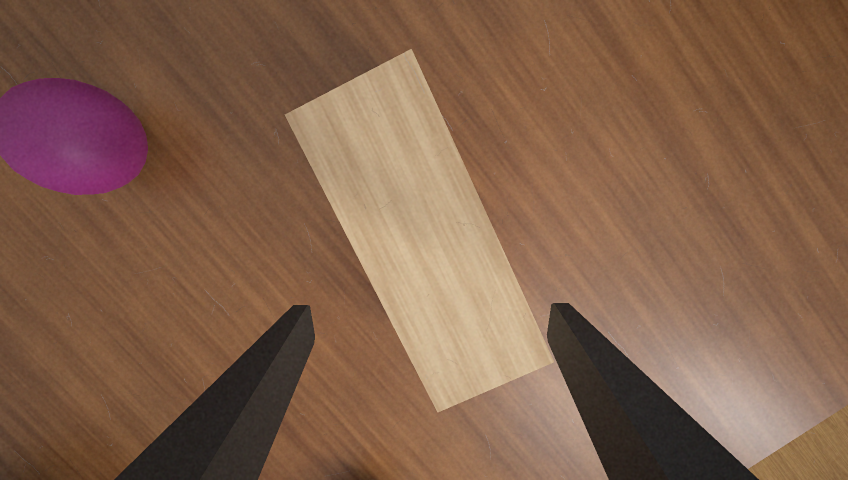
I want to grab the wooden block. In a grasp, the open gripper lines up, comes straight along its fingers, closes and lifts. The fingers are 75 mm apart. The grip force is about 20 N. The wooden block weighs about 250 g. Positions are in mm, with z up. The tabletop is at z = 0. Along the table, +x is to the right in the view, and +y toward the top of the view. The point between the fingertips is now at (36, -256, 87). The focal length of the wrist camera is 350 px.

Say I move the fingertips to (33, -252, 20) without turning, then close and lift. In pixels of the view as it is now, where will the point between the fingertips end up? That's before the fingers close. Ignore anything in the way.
(424, 264)

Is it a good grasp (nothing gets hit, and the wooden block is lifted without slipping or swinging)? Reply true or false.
false
